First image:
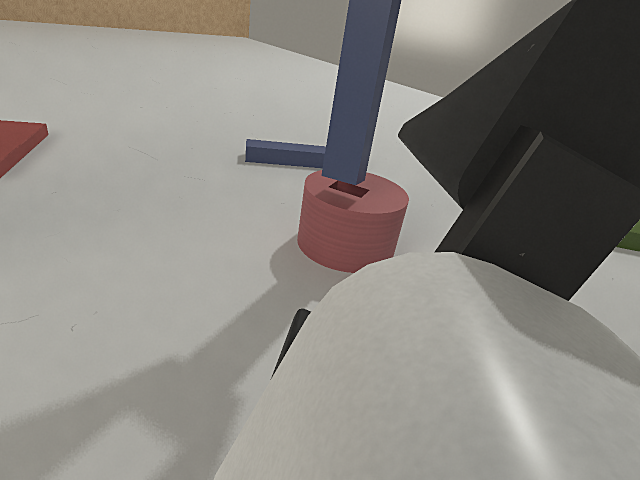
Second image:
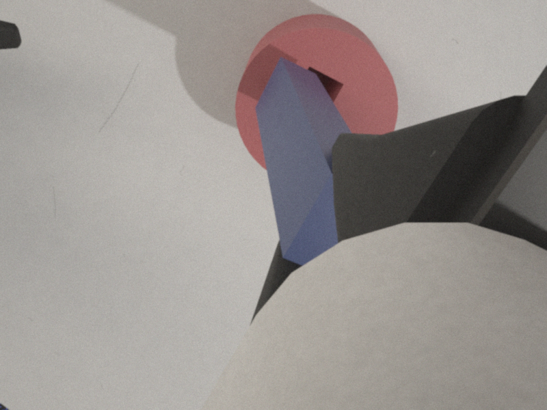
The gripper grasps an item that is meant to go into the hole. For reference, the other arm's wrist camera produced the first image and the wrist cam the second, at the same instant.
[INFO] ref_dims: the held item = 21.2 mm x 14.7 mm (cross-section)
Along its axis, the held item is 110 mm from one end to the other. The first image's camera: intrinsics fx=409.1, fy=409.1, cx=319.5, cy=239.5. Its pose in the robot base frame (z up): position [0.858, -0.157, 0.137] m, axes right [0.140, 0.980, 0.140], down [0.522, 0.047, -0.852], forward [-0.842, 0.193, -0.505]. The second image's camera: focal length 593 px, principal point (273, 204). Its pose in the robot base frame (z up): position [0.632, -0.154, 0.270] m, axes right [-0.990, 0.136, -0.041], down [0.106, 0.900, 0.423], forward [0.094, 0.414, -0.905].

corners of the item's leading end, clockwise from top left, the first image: (321, 175), (331, 171), (364, 180), (355, 185)
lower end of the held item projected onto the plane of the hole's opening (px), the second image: (285, 84)
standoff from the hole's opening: 10 mm

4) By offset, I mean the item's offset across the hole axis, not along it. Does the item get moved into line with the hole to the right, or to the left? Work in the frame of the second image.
right

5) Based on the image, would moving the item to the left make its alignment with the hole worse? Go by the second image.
Yes

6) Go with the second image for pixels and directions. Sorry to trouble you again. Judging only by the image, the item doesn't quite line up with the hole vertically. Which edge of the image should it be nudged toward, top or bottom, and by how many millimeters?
Bottom, 6 mm
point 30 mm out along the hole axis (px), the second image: (314, 122)
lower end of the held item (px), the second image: (285, 90)
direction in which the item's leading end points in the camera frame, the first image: [-0.15, 0.91, 0.40]

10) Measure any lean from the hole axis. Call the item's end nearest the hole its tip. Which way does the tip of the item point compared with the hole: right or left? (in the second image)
Left
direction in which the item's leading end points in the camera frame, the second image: [-0.08, -0.44, 0.90]
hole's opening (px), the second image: (313, 99)
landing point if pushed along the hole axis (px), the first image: (340, 194)
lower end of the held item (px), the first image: (343, 178)
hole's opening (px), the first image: (349, 188)

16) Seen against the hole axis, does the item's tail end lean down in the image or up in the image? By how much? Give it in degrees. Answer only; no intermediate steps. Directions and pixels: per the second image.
1° down

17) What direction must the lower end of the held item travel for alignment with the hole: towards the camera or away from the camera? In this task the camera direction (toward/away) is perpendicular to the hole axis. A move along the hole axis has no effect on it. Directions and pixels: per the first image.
away

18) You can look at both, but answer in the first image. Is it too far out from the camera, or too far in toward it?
Too far in toward the camera, 12 mm.

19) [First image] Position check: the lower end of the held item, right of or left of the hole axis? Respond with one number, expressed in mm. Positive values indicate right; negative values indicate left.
-5

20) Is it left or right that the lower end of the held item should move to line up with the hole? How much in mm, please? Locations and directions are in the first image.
5 mm right
